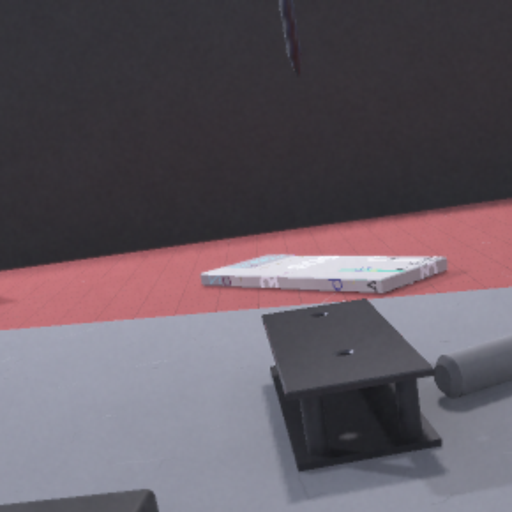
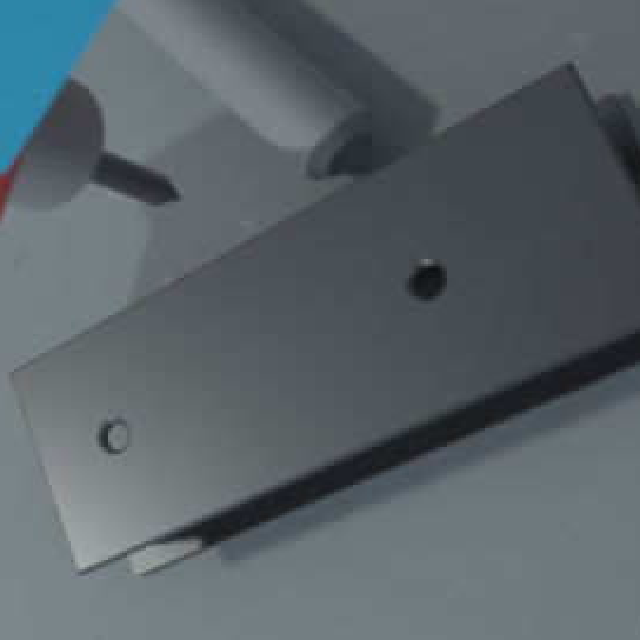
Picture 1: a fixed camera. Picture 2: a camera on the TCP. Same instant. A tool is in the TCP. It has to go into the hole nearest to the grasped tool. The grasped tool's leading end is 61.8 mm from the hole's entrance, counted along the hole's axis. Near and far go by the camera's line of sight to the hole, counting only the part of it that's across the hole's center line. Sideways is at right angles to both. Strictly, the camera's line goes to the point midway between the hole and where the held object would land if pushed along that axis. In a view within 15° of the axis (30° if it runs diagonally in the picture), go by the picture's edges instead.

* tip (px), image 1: (298, 77)
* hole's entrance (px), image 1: (343, 352)
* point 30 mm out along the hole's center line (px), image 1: (325, 225)
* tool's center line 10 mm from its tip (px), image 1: (290, 26)
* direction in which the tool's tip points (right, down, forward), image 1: [0.15, 0.92, 0.36]
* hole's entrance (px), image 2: (426, 280)
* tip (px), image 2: (178, 198)
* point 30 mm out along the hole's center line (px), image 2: (319, 239)
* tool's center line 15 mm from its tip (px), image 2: (101, 167)
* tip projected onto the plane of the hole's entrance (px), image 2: (431, 291)
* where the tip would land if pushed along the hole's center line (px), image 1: (336, 354)

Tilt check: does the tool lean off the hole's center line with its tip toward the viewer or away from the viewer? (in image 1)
away

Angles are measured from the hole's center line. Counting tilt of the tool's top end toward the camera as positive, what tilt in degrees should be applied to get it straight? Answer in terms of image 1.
-3°

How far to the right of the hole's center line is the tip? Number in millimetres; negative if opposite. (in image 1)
-1.6

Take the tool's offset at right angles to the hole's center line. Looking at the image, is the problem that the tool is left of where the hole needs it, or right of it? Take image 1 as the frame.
It's left of it.

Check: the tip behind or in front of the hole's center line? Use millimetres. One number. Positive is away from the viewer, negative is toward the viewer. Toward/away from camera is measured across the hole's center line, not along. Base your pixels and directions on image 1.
-0.1
